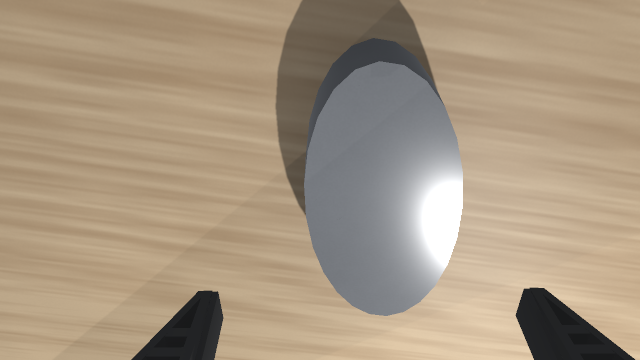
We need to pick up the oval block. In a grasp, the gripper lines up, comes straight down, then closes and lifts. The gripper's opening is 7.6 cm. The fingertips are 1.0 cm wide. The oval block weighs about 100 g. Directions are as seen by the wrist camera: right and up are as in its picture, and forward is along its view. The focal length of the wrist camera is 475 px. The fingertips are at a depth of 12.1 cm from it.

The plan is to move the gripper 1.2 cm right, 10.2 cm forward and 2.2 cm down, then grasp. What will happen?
A finger catches its edge, and pushes it aside.

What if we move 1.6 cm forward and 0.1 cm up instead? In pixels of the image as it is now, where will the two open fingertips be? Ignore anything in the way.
(232, 286) and (495, 284)

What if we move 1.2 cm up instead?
(221, 258) and (518, 255)

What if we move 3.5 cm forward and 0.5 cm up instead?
(243, 262) and (473, 260)

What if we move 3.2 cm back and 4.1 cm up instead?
(186, 129) and (589, 123)

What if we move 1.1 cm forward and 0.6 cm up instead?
(229, 271) and (502, 269)

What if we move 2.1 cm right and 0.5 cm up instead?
(304, 285) and (602, 283)
